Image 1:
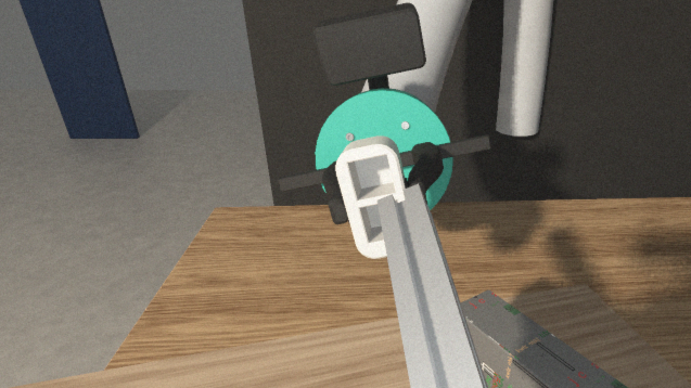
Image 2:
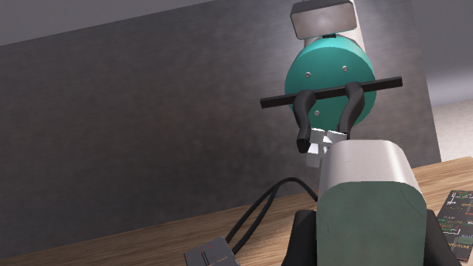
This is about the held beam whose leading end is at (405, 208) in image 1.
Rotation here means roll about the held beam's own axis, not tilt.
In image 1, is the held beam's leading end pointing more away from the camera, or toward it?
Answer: away

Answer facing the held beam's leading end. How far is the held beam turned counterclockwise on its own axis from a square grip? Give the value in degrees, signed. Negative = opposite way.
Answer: -18

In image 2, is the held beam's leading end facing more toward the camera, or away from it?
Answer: toward

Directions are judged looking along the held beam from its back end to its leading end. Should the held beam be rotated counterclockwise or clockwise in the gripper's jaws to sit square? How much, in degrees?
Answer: clockwise, 18 deg

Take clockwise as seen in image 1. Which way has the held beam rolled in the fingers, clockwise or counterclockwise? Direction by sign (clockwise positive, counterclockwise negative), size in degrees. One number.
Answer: -18
